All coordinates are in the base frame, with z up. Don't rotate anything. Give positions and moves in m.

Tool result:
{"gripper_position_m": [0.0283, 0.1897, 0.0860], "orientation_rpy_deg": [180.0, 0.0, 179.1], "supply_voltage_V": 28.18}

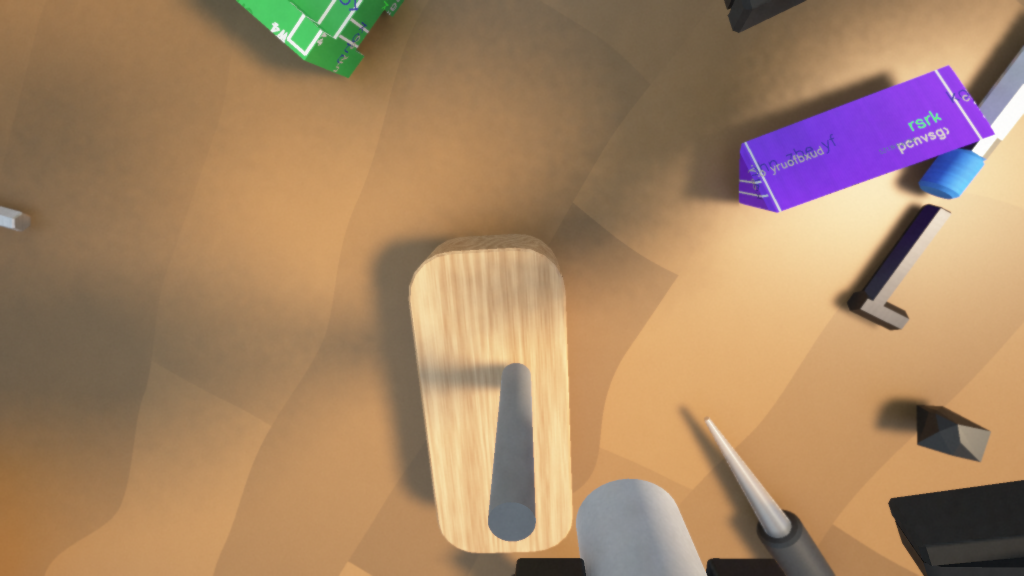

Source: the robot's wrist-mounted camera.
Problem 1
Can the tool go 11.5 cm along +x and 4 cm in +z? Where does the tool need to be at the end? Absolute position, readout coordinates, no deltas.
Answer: [0.1433, 0.1897, 0.1260]
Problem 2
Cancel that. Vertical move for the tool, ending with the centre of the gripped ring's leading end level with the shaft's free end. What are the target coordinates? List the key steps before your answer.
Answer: Now at [0.0283, 0.1897, 0.0860]
Move by [0.0000, 0.0000, -0.0004]
x: 0.0283 + 0.0000 = 0.0283
y: 0.1897 + 0.0000 = 0.1897
z: 0.0860 - 0.0004 = 0.0856
Answer: [0.0283, 0.1897, 0.0856]
